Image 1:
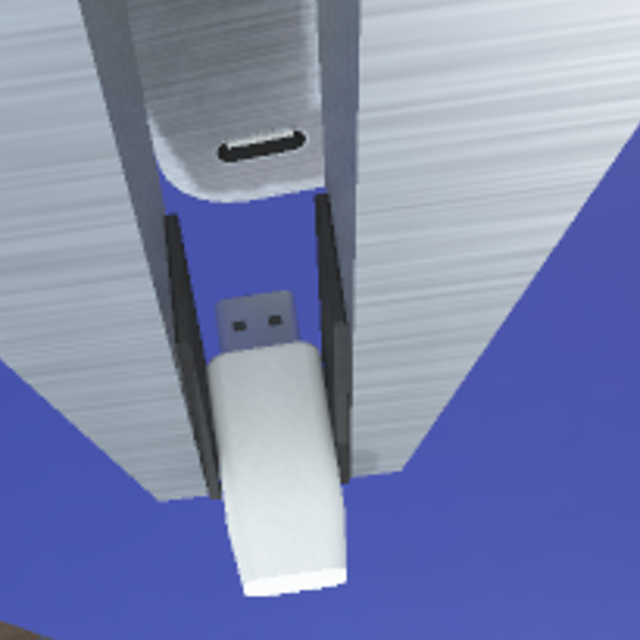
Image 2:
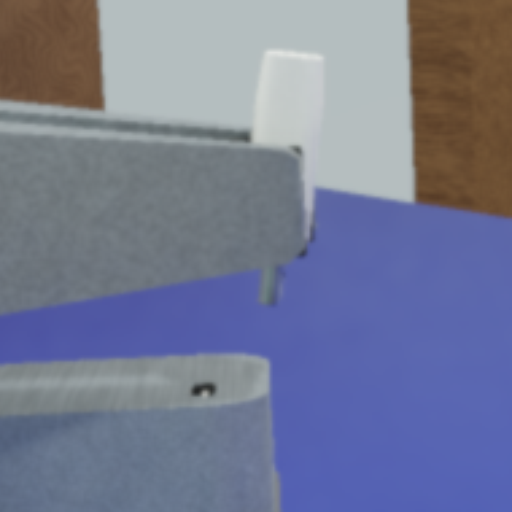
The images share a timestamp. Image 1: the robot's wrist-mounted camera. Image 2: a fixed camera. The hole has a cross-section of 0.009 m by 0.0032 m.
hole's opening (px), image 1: [260, 145]
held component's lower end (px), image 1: [253, 298]
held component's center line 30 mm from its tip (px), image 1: [294, 579]
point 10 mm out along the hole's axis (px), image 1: [271, 229]
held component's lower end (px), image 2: [269, 301]
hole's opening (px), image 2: [204, 390]
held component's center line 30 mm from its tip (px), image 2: [294, 57]
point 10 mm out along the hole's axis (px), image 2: [199, 311]
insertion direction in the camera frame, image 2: [0.03, 0.98, 0.19]
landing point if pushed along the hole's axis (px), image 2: [274, 391]
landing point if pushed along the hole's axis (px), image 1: [242, 206]
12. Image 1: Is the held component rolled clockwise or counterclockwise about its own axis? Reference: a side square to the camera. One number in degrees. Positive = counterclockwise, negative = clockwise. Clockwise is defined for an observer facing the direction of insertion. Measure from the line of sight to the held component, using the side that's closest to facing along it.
-0.6
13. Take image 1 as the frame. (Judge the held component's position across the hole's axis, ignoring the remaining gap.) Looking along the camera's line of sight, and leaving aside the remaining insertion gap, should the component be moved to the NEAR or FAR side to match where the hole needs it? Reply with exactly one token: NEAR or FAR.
NEAR
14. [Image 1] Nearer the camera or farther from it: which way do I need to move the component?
Nearer the camera.
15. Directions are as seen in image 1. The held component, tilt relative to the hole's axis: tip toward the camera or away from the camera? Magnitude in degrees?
toward, 8.3°
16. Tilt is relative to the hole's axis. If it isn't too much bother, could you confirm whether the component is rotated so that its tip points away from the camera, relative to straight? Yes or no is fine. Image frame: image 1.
No
